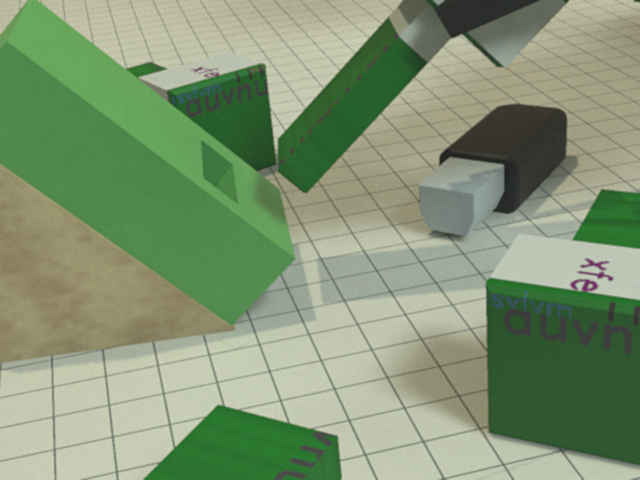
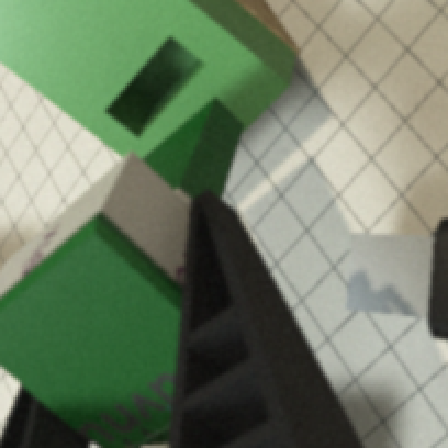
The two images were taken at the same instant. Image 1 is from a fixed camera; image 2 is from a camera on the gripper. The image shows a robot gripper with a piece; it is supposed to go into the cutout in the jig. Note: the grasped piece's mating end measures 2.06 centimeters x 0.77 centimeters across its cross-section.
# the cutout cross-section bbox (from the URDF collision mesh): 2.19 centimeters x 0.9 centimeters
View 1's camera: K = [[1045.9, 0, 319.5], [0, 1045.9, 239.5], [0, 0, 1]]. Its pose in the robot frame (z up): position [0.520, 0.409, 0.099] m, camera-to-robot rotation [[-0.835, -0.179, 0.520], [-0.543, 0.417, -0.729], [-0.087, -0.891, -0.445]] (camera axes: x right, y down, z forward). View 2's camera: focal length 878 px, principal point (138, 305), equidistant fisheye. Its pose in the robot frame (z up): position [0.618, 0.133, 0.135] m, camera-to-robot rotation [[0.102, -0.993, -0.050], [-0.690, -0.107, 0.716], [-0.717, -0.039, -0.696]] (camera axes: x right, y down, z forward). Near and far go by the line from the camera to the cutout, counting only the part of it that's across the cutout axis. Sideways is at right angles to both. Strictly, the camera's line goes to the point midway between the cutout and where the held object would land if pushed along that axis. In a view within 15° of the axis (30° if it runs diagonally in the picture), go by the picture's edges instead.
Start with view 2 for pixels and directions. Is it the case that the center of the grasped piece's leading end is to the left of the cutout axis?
no
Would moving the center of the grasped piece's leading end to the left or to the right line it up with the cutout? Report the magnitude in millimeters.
left, 10.9 mm
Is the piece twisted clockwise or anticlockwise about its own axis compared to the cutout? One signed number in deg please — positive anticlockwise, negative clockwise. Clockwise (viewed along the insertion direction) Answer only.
-6
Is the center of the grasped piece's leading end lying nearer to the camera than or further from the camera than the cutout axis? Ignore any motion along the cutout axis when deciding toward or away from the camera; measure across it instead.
further
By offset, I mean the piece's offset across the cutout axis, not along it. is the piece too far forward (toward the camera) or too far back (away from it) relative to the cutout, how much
too far back, 2.4 mm
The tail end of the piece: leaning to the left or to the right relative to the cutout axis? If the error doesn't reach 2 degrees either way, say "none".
none
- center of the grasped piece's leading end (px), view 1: (289, 167)
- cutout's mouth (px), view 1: (218, 170)
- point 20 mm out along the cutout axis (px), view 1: (282, 100)
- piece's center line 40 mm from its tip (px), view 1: (421, 23)
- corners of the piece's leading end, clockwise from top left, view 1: (277, 143), (300, 162), (302, 192), (278, 172)
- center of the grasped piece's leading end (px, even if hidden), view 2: (191, 142)
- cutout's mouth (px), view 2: (153, 88)
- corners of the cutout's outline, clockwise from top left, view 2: (170, 35), (206, 64), (138, 138), (104, 111)
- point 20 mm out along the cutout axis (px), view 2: (131, 130)
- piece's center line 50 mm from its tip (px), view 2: (128, 294)
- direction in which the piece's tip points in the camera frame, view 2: [0.23, -0.59, 0.78]
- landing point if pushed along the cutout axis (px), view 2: (199, 120)
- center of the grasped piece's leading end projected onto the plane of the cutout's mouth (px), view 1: (259, 200)
